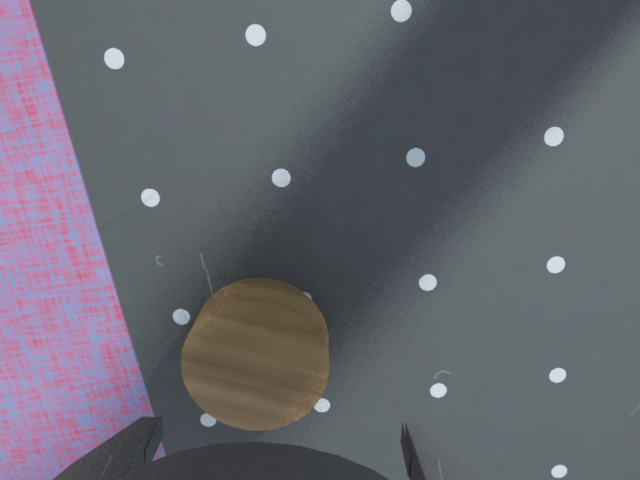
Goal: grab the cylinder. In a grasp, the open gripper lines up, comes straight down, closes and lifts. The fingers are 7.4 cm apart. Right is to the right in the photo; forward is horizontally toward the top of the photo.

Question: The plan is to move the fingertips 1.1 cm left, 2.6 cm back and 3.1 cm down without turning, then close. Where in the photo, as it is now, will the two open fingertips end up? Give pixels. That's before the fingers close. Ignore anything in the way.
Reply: (164, 430) and (358, 434)

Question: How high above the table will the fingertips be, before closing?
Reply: 1.2 cm

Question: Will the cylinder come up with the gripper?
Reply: No

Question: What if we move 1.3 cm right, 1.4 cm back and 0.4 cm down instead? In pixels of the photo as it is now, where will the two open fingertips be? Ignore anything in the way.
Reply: (210, 454) and (436, 460)

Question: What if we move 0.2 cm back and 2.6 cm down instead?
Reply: (184, 382) and (390, 387)
